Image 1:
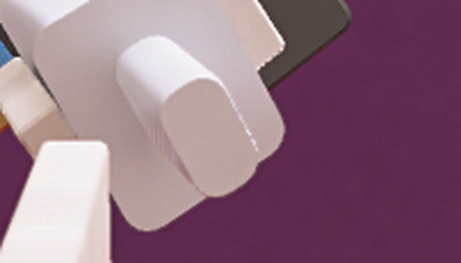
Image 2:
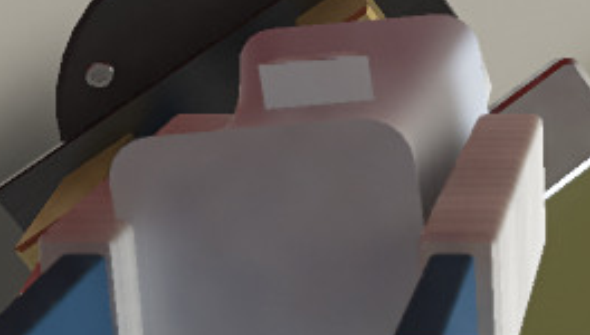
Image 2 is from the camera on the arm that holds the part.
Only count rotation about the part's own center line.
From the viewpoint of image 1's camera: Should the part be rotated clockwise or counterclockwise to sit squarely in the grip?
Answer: Counterclockwise

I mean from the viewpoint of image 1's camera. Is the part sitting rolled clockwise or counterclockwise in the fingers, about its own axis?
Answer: Clockwise
